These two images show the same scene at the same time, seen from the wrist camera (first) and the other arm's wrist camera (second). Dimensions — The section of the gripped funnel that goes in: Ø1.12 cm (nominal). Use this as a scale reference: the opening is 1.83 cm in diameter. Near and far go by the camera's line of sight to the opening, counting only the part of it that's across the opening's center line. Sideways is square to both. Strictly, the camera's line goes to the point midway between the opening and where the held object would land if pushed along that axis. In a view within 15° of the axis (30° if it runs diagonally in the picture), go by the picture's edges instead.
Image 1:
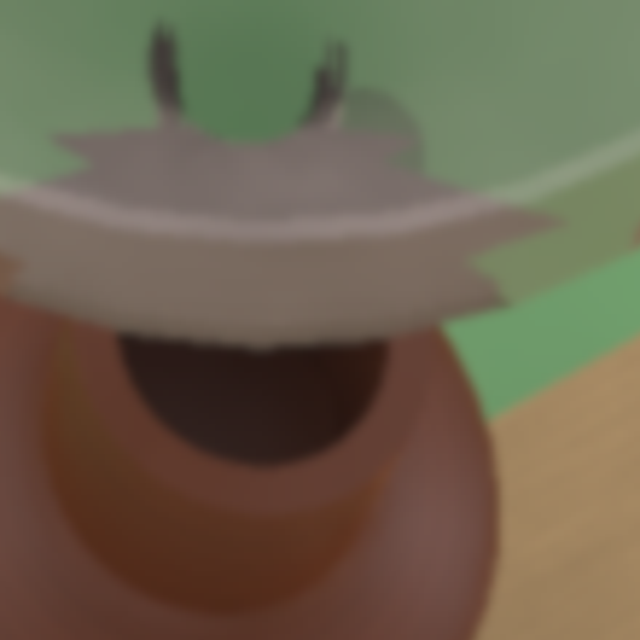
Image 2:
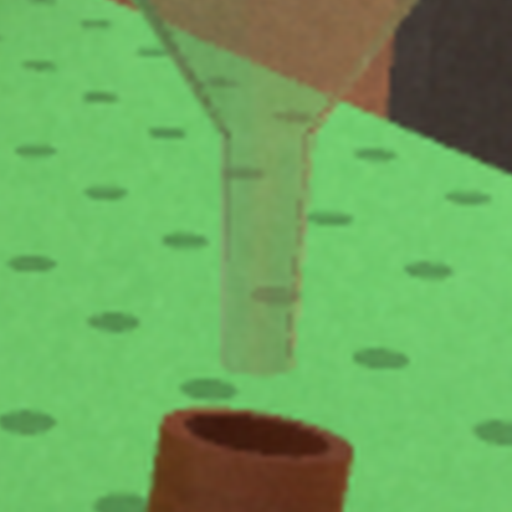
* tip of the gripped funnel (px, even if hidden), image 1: (246, 269)
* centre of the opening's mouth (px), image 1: (252, 326)
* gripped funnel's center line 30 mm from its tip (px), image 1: (247, 52)
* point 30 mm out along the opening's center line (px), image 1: (327, 129)
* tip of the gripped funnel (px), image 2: (257, 364)
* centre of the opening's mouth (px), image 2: (257, 434)
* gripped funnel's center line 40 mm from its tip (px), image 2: (271, 35)
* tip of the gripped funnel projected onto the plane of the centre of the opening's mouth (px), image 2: (245, 434)
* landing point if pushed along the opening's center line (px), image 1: (227, 323)
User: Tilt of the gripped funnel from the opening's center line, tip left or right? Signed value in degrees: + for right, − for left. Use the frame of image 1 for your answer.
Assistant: 8
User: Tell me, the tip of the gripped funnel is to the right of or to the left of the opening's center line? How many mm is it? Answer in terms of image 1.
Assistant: left, 2 mm
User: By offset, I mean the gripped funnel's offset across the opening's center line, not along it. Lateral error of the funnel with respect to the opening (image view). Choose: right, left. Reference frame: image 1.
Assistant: Left
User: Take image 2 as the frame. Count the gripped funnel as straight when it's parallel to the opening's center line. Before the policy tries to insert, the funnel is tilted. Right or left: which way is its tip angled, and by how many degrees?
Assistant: Right, 7 degrees
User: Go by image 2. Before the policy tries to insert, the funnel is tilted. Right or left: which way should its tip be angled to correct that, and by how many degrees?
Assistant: Left, 7 degrees
